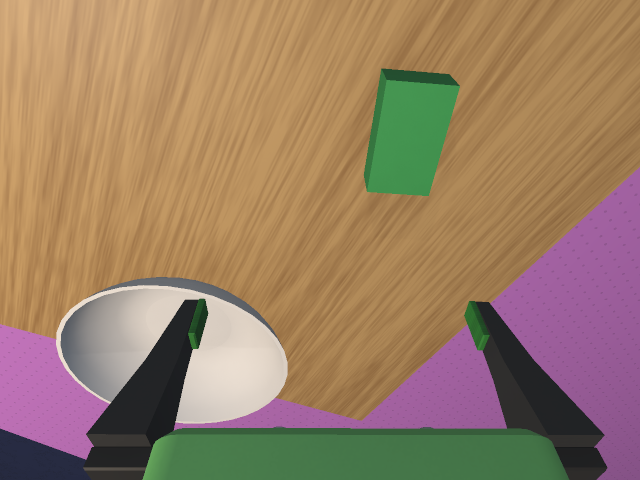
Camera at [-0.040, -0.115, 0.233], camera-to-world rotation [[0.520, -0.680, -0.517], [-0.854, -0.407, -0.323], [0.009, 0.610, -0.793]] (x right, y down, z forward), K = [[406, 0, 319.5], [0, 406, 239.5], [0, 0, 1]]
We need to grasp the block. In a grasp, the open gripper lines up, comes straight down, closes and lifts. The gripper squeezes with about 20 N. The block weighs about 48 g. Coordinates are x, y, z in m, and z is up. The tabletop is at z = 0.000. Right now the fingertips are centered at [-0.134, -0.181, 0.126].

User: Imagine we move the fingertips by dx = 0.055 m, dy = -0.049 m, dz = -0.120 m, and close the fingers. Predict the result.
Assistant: It's held firmly, and lifts cleanly.
